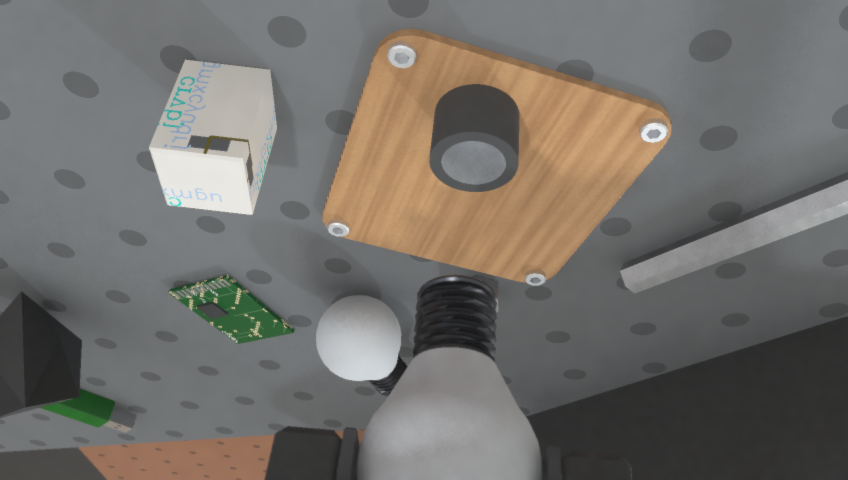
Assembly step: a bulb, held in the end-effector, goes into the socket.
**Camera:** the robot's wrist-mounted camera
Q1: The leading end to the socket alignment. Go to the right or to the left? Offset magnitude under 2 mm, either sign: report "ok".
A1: ok
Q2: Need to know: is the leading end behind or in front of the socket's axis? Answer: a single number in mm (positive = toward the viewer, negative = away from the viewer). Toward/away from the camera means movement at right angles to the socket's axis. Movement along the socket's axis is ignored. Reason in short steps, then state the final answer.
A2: Leading end at (456, 295), socket at (473, 163)
Gap along the axis ≈ 44.8 mm
Pushed straight in, it lands at (470, 112)
Its miss has a component of 50.1 px toward the viewer
Scale that way ≈ 3.23 px/mm
Offset = 50.1 / 3.23 = 15.5 mm
Answer: +15.5
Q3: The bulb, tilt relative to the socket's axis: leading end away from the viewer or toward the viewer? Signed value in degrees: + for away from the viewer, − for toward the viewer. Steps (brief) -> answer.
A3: If it were straight, the bulb would be seen about 58° from end-on
It's seen about 58° from end-on
Its rear end leans 58 - 58 = 0°
Answer: 0
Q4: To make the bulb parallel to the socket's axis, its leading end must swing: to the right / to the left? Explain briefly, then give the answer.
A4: Leading end at (456, 295)
30 mm back along its center line: (449, 464)
If it were straight, that would be at (443, 463)
The difference has a component of 5.5 px to the right
At about 6.66 px/mm, that's 5.5 / 6.66 = 0.8 mm
Its rear end leans asin(0.8 / 30) = 2° that way, so its leading end points to the left
Answer: right
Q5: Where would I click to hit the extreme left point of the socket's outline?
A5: (441, 161)
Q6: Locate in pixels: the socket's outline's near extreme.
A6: (475, 141)
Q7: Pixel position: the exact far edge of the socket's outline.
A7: (472, 184)
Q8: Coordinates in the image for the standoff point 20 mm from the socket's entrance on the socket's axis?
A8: (468, 234)
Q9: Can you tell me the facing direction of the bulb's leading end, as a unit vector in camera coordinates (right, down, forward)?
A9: [0.06, -0.80, 0.59]
